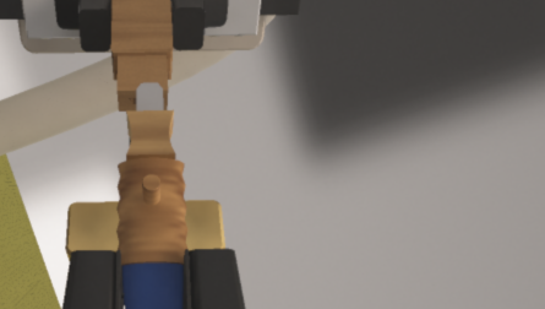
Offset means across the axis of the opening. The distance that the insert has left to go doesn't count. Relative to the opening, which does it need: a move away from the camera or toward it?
away
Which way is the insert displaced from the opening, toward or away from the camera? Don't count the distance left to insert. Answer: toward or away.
toward
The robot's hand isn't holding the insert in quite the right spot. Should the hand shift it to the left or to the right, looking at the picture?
It should shift it to the left.
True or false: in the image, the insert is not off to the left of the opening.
True
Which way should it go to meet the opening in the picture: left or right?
Left
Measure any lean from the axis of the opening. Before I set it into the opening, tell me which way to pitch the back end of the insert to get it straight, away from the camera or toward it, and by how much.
Toward the camera by 2°
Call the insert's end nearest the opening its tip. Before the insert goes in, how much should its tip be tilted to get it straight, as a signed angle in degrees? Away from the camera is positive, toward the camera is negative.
+2°
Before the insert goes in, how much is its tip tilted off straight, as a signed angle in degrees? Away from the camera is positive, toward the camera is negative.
-2°
